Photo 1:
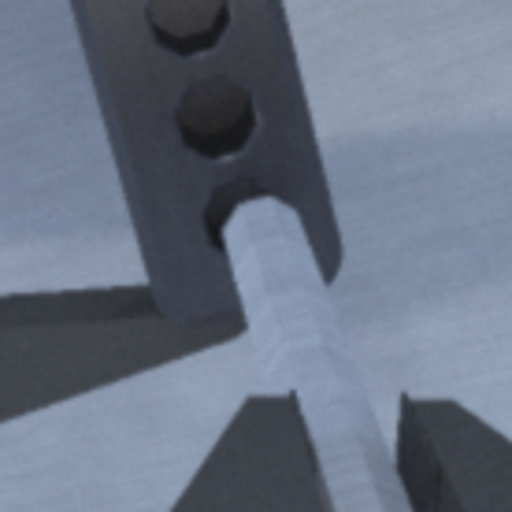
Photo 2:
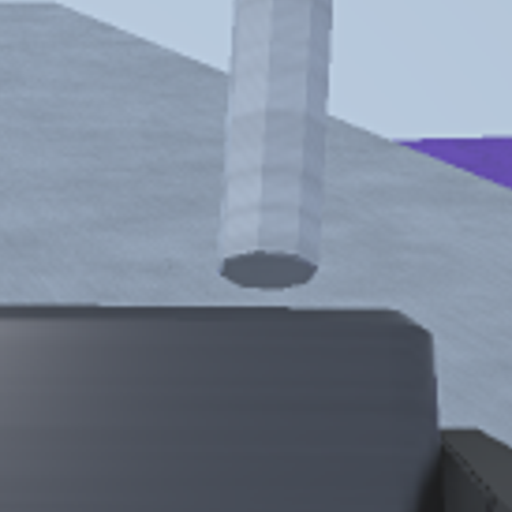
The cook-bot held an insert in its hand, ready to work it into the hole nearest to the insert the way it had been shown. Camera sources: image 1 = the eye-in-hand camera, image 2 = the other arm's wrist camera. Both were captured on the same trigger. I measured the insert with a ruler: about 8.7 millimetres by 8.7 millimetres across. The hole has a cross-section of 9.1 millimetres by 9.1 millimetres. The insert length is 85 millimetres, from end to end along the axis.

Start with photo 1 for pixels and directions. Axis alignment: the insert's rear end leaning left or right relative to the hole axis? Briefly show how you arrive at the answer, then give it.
Tip at (262, 234)
50 mm back along its center line: (316, 398)
If it were straight, that would be at (298, 352)
The difference has a component of 20.8 px right
At about 10.45 px/mm, that's 20.8 / 10.45 = 2.0 mm
Its rear end leans asin(2.0 / 50) = 2° that way, so its tip points left
Answer: right
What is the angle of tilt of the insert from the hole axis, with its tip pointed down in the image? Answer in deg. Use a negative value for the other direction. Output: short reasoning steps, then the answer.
Tip at (262, 234)
50 mm back along its center line: (316, 398)
If it were straight, that would be at (298, 352)
The difference has a component of 46.1 px down in the image
At about 10.04 px/mm, that's 46.1 / 10.04 = 4.6 mm
Its rear end leans asin(4.6 / 50) = 5° that way, so its tip points up in the image
Answer: -5
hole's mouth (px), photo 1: (243, 221)
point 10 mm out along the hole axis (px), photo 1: (248, 239)
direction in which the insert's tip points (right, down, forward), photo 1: [0.01, -0.48, 0.88]
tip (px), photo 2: (267, 273)
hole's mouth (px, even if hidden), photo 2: (271, 348)
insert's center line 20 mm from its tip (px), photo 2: (278, 74)
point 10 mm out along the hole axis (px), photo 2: (267, 244)
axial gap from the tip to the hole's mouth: 7.9 mm
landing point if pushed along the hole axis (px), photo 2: (270, 354)
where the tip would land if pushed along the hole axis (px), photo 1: (257, 219)
